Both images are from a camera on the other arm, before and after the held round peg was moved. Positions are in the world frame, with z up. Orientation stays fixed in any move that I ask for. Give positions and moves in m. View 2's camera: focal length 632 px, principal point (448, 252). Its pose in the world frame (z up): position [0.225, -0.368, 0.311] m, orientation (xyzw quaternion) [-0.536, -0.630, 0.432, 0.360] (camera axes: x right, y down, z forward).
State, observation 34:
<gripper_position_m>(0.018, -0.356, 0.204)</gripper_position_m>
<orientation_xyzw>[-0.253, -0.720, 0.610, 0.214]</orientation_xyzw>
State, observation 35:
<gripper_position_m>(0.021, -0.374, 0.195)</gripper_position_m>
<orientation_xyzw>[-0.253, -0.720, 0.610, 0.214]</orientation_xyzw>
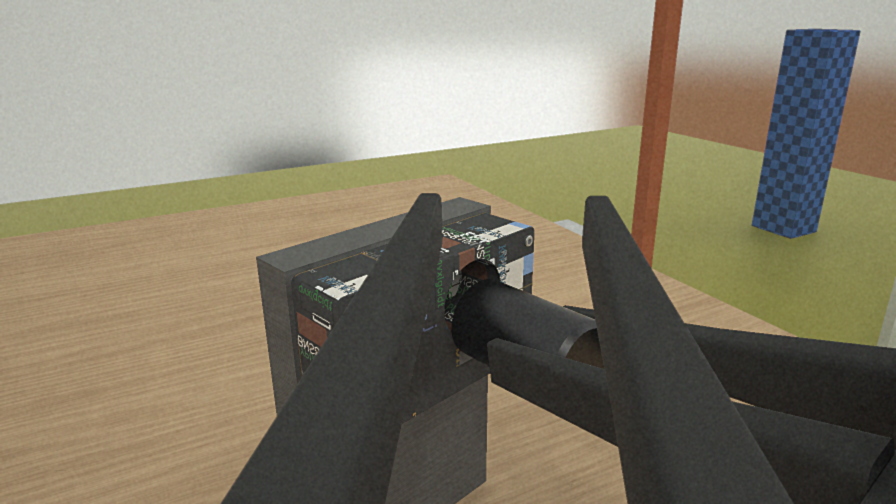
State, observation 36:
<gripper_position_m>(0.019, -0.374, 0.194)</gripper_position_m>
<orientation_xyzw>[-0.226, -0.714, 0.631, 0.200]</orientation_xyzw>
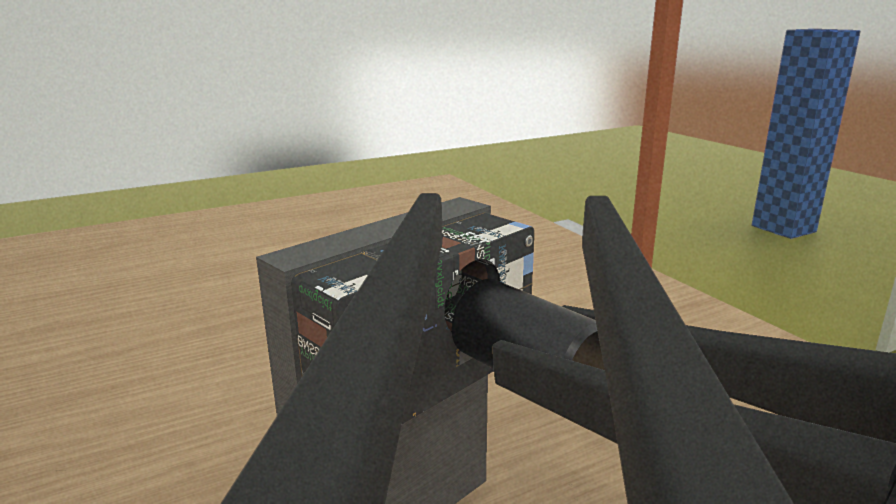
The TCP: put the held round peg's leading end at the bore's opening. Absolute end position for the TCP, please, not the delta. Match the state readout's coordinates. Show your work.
Now at (0.019, -0.374, 0.194)
Move by (0.001, -0.001, 0.008)
x: 0.019 + 0.001 = 0.020
y: -0.374 - 0.001 = -0.375
z: 0.194 + 0.008 = 0.202
=> (0.020, -0.375, 0.202)
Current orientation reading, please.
[-0.226, -0.714, 0.631, 0.200]
